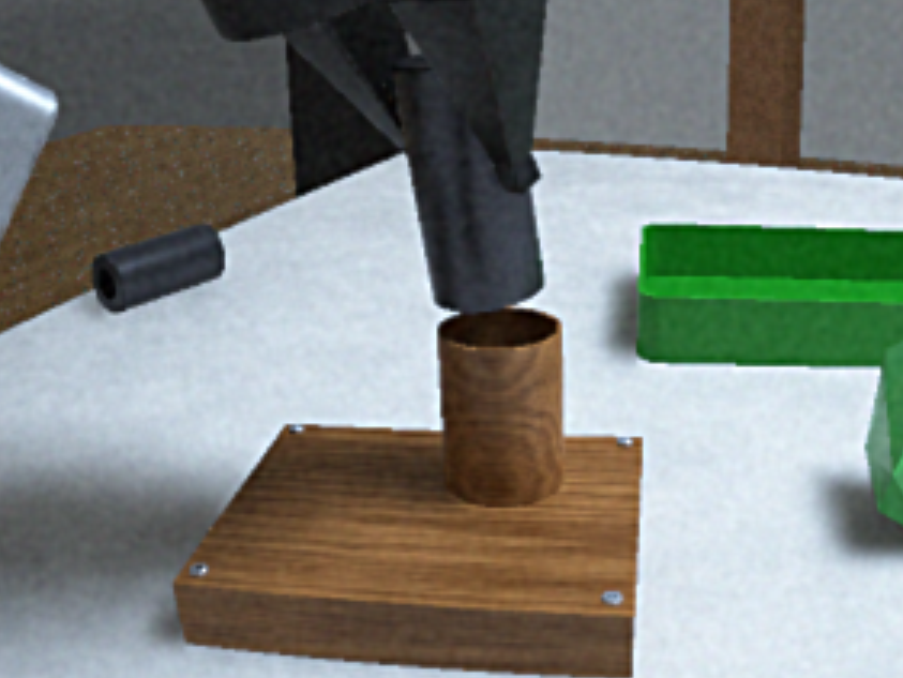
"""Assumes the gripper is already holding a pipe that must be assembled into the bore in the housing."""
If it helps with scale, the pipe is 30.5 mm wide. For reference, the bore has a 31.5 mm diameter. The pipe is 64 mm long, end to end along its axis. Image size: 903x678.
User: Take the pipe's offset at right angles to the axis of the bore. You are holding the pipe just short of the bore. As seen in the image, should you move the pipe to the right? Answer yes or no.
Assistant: Yes
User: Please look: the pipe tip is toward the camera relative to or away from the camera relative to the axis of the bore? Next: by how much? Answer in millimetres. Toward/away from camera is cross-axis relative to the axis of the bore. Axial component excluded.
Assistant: Unclear from this view: probably between 5.0 mm toward and 6.0 mm away. A closer look or another angle would help.
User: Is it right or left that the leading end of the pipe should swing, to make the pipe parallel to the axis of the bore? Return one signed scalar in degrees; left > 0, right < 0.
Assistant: 7
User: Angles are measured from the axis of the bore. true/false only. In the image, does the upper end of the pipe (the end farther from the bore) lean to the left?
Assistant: true
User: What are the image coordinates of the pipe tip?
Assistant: (488, 289)
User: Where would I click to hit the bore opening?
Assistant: (499, 327)
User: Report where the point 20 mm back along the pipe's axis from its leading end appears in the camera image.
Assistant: (477, 219)
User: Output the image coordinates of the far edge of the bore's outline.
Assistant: (498, 307)
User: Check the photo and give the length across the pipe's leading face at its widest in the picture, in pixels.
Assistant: 113
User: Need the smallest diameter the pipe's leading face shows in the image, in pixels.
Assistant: 41
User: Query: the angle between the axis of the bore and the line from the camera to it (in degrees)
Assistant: 69
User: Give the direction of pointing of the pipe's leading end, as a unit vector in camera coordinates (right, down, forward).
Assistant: [0.13, 0.90, 0.40]
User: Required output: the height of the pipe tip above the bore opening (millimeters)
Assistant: 9.4
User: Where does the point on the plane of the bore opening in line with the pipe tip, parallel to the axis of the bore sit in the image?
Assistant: (489, 322)
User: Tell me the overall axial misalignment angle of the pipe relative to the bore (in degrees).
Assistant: 8
